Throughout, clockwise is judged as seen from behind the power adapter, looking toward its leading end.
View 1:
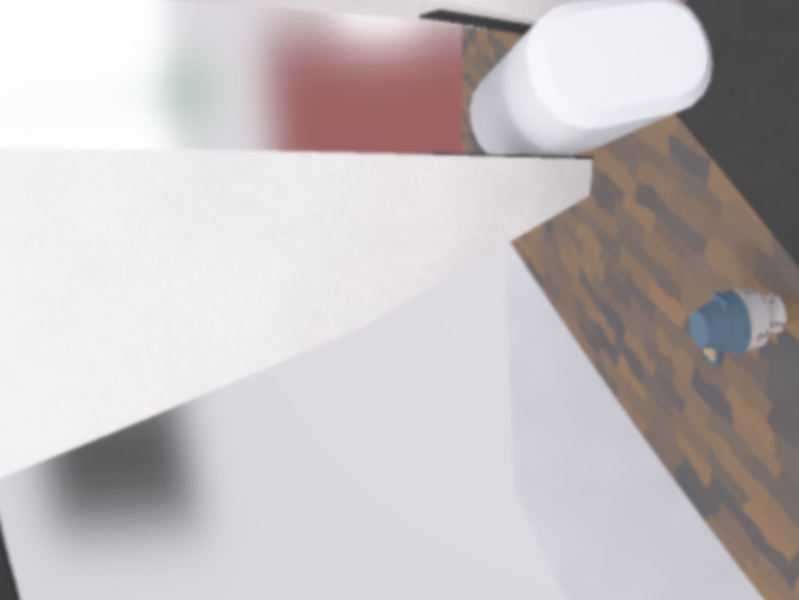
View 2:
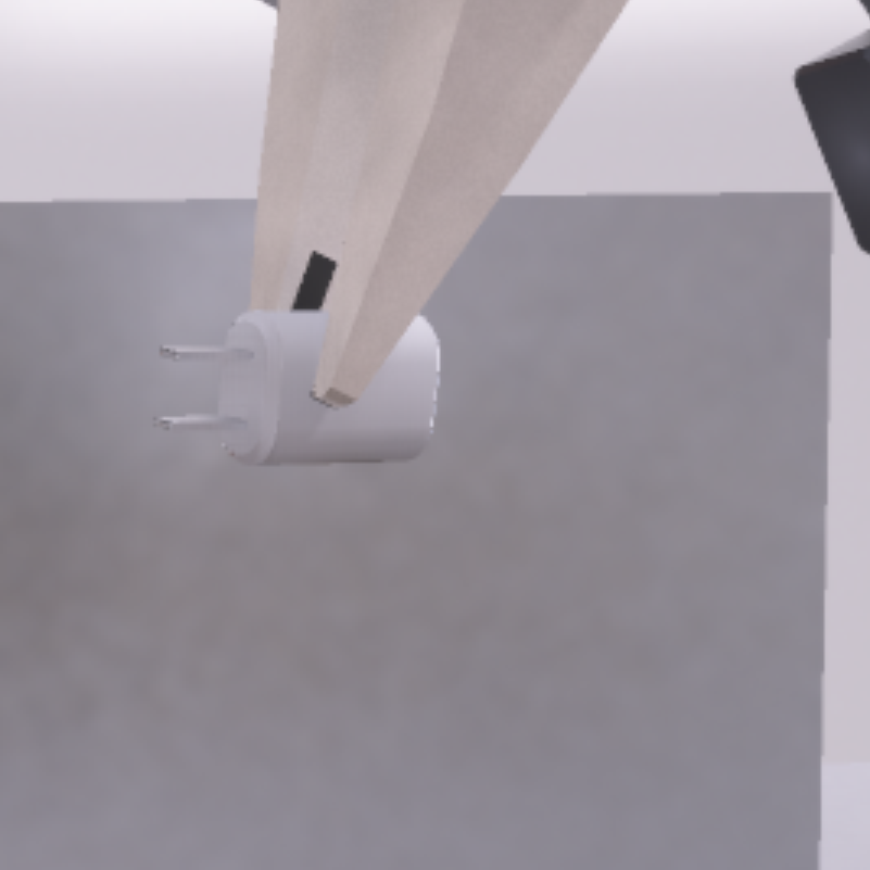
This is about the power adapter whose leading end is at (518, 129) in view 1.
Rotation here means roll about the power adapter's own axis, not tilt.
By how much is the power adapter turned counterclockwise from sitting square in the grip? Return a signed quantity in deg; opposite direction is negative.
13
